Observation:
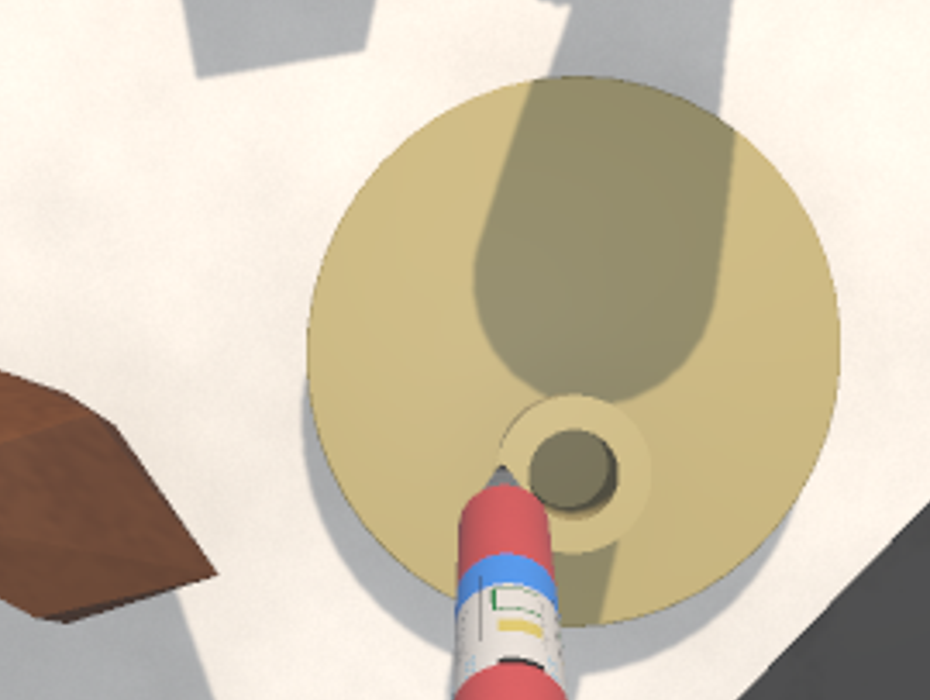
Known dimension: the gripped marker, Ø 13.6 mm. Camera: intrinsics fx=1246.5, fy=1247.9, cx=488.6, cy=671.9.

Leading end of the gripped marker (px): (501, 468)
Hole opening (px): (573, 475)
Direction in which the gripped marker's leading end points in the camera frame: [0.00, -0.52, 0.85]
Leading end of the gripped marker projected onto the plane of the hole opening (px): (502, 467)
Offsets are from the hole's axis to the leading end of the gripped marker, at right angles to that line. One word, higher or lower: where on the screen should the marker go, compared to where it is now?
lower
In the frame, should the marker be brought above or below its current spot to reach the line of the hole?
Below
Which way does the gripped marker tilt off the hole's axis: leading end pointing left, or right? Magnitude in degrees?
Left, 1°
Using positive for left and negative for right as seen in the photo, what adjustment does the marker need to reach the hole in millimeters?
-12.0 mm
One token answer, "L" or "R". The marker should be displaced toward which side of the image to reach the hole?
R
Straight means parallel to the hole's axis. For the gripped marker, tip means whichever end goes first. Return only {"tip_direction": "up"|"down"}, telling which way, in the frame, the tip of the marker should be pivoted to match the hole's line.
{"tip_direction": "down"}
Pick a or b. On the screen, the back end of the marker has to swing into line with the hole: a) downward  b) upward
b
